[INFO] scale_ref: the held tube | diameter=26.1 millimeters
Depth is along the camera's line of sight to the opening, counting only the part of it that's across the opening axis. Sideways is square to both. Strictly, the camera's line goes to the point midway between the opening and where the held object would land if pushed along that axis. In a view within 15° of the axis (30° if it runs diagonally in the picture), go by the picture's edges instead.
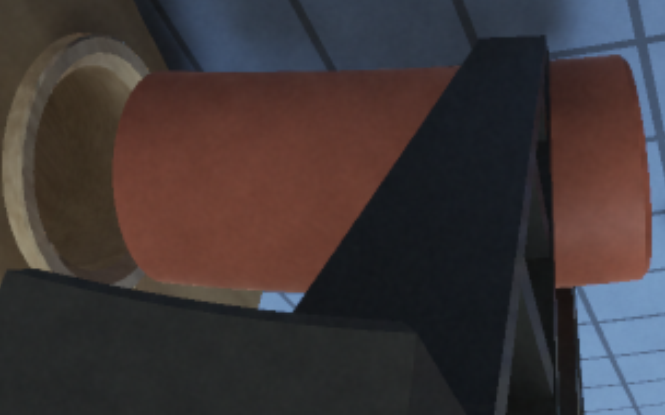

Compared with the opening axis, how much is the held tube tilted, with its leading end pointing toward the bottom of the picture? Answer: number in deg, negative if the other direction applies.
2
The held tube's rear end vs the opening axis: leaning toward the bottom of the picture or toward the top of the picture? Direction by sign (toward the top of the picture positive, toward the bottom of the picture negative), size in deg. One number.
2
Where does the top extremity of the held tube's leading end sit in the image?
(168, 72)
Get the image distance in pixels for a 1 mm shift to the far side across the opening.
4.5
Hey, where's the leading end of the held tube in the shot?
(166, 177)
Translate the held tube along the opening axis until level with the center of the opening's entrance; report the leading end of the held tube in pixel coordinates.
(107, 170)
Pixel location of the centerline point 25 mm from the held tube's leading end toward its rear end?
(363, 182)
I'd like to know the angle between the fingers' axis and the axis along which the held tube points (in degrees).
95
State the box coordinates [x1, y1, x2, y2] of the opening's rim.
[42, 66, 160, 271]
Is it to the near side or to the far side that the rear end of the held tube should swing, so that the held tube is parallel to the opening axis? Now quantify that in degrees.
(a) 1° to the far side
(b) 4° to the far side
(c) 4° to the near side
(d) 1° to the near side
c
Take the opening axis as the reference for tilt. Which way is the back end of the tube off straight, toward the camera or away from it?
Away from the camera, by 4°.
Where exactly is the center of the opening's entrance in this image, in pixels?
(107, 169)
